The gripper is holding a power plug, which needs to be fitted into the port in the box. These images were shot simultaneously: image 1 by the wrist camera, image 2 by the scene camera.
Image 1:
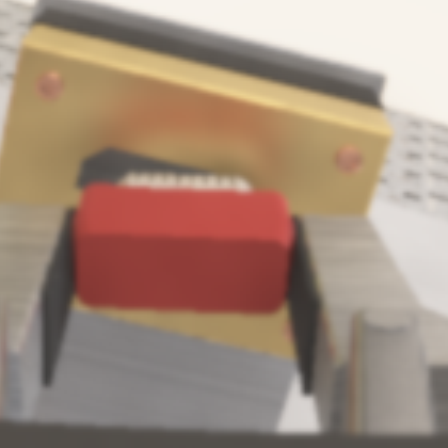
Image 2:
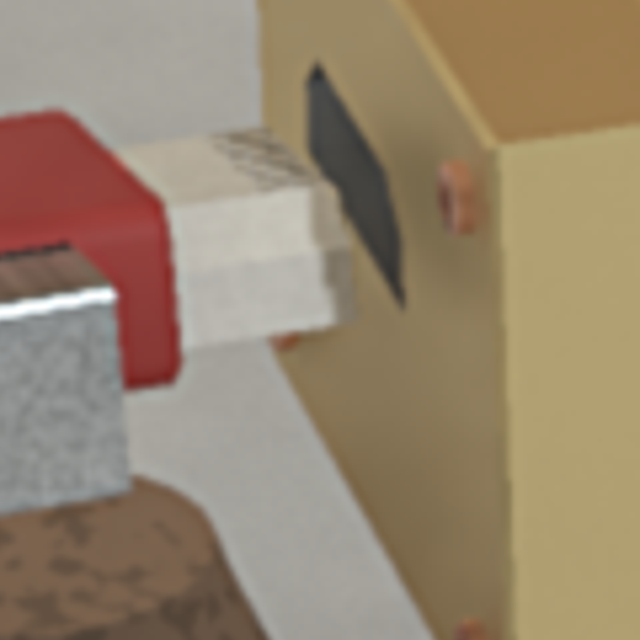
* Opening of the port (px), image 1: (154, 183)
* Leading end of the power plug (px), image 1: (184, 198)
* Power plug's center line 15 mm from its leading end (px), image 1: (182, 235)
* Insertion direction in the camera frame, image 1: [0.05, -0.26, 0.96]
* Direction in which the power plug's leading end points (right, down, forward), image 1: [0.03, -0.26, 0.96]
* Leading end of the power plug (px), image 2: (307, 215)
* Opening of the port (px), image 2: (353, 173)
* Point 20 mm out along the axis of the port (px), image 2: (10, 223)
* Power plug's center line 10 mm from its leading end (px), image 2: (135, 241)
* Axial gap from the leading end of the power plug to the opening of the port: 3.9 mm
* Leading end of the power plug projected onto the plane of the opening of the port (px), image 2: (373, 206)
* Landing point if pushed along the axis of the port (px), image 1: (185, 190)
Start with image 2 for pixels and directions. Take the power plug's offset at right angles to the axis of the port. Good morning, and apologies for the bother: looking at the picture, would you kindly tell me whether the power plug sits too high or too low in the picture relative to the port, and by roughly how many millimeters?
Too low, by 2.0 mm
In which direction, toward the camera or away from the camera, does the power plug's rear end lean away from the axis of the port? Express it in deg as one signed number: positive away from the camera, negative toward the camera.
-1
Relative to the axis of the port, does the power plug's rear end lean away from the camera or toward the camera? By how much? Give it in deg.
Toward, 1°
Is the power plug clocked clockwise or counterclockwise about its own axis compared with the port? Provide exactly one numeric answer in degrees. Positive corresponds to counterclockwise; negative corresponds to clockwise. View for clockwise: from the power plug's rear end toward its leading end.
12
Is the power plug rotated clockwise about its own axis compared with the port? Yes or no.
No
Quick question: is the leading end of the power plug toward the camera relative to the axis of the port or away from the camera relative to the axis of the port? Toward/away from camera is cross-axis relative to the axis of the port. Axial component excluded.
Toward
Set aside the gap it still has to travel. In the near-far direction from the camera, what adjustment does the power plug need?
Move it farther from the camera.
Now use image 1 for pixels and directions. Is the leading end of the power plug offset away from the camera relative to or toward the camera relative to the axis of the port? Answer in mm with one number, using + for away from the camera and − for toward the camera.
0.6
